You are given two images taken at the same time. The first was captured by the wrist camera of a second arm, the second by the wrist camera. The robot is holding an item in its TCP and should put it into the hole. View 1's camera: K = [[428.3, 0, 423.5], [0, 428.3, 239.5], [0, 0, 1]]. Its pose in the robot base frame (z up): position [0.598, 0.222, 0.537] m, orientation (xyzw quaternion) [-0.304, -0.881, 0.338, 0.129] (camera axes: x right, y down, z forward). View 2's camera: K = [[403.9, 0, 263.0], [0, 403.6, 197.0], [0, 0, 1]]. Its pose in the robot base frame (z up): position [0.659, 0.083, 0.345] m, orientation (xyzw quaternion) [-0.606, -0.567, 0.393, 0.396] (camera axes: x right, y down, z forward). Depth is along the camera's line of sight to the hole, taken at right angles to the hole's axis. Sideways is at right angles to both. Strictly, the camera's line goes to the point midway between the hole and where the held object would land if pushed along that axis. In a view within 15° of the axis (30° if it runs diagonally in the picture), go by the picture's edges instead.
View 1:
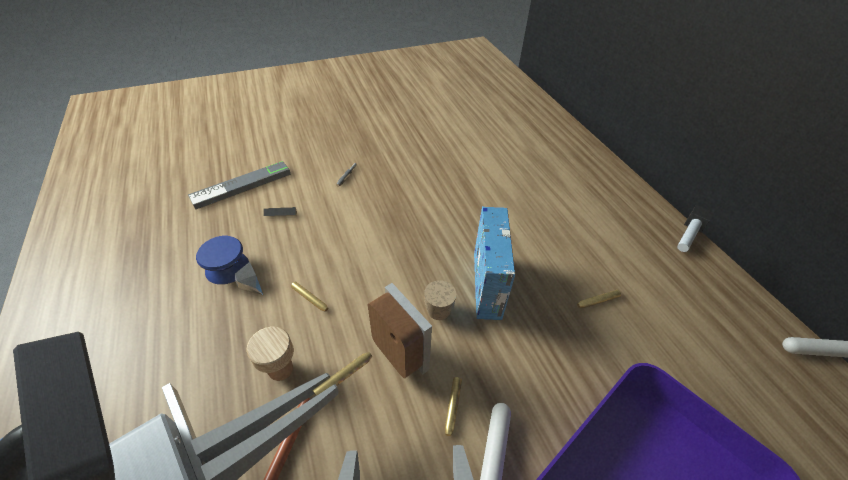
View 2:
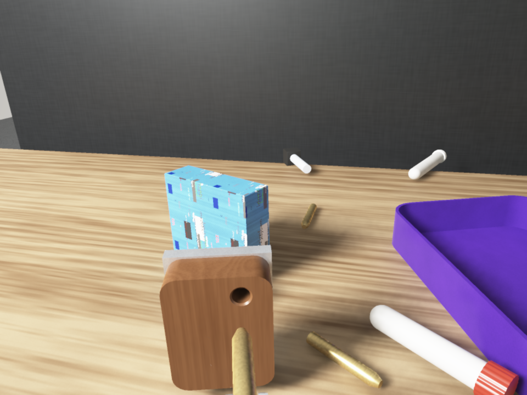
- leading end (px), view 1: [370, 354]
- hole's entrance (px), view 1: [393, 337]
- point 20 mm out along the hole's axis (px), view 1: [372, 352]
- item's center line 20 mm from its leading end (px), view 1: [348, 370]
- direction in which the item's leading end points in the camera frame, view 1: [0.76, -0.48, 0.45]
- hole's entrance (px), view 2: [241, 296]
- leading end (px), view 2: [241, 331]
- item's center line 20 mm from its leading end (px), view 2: [243, 369]
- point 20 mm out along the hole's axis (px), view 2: [241, 326]
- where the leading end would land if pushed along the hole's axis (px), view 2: [241, 298]
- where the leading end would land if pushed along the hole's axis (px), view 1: [393, 338]
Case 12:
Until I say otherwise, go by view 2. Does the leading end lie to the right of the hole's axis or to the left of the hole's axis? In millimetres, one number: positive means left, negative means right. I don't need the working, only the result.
-0.1
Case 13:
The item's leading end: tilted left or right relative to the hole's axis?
left
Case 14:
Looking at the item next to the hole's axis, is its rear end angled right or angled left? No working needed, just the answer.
right
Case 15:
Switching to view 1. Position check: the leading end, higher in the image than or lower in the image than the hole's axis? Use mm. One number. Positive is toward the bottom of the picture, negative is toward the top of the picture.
0.5
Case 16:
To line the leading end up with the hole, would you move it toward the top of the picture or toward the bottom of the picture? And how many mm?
0.5 mm up
